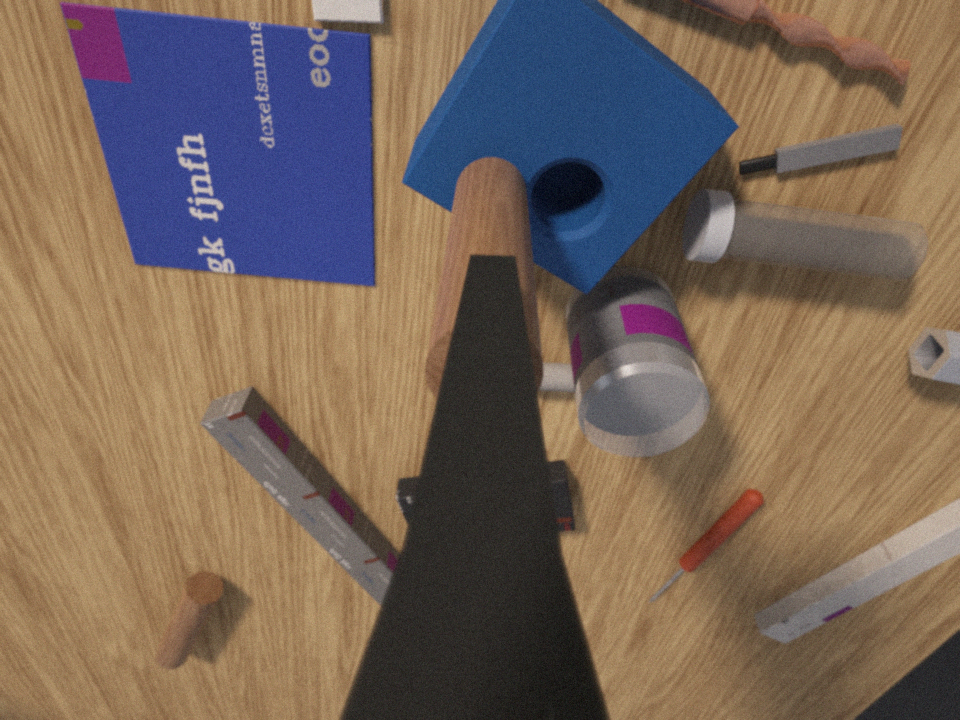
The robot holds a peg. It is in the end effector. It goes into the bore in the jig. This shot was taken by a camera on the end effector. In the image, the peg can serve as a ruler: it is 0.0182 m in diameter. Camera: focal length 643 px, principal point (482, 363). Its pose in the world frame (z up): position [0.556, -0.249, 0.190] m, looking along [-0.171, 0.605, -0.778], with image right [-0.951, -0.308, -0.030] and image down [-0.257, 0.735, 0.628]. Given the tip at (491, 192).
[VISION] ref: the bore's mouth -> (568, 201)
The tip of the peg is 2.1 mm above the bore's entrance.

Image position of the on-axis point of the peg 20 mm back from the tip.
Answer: (489, 222)
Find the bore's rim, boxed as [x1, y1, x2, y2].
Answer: [531, 165, 605, 234]
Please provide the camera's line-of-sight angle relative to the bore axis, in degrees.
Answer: 25
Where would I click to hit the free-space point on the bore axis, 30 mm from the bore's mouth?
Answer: (578, 258)
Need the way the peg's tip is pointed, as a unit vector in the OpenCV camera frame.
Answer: [0.02, -0.56, 0.83]
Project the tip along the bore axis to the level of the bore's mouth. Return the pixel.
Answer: (491, 189)
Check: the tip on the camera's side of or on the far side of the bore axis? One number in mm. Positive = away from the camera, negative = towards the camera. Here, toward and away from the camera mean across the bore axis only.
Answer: -5
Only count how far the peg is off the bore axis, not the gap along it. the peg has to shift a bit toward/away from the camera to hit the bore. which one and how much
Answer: away, 5 mm
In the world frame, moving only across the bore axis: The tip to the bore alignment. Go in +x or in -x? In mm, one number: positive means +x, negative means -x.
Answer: -20
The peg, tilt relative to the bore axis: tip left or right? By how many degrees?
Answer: 1° left
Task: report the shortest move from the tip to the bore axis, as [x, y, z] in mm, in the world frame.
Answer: [-20.2, -3.4, 0.0]
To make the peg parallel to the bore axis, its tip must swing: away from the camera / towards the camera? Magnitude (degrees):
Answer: 5° towards
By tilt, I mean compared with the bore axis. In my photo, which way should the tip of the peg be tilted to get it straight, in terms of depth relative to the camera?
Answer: Toward the camera
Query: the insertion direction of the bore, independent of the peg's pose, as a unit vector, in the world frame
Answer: [0.00, 0.00, -1.00]
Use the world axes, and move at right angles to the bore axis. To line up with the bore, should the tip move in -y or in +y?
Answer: -y
